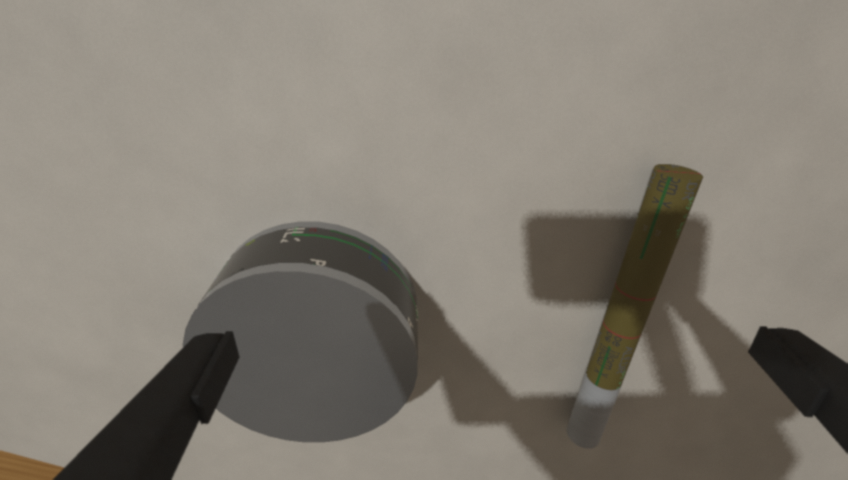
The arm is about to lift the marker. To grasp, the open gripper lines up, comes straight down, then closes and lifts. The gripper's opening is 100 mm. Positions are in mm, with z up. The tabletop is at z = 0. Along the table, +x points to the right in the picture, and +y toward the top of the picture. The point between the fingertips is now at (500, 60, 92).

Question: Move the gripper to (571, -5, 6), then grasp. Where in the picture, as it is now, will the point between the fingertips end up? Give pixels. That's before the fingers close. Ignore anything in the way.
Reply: (621, 316)

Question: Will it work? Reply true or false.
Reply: true

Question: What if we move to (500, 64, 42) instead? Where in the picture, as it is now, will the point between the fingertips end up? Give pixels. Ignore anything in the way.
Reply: (470, 209)

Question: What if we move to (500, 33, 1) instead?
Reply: (456, 234)

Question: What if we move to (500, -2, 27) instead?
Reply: (458, 347)
